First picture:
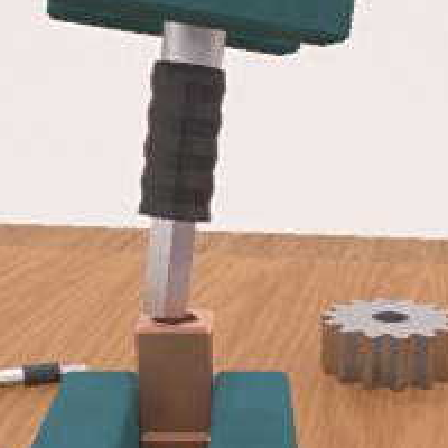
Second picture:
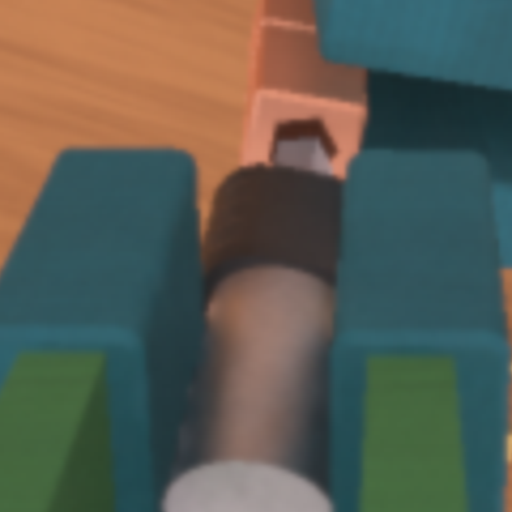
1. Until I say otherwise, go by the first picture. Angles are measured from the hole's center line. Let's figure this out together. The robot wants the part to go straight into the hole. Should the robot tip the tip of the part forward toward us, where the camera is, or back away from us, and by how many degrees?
Back away from us, 3 degrees.
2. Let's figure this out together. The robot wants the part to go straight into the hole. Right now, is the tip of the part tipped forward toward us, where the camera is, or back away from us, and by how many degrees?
Forward toward us, 3 degrees.
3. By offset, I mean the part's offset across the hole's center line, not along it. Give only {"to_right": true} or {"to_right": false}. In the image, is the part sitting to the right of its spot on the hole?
{"to_right": false}
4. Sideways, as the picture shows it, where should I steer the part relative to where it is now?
Further right
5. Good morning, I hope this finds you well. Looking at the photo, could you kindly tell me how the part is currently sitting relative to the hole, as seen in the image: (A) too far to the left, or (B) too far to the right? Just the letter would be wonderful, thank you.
A
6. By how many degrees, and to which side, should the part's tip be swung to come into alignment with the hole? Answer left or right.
8 degrees, right
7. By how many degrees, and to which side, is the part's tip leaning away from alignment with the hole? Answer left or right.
8 degrees, left
